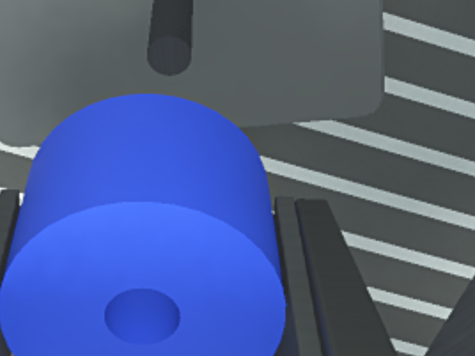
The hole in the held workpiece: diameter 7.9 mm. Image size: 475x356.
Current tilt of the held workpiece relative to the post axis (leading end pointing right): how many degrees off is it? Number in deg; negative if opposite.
-1
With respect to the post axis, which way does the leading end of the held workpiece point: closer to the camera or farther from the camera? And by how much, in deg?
0 deg
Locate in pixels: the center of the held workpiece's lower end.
(148, 196)
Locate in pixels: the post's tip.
(169, 56)
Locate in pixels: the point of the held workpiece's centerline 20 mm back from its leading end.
(142, 312)
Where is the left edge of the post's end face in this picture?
(146, 54)
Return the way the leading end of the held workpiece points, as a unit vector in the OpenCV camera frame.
[0.00, -0.48, 0.88]
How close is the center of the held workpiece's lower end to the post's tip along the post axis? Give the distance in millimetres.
35.5 mm
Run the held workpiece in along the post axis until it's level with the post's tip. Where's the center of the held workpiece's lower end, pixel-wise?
(160, 59)
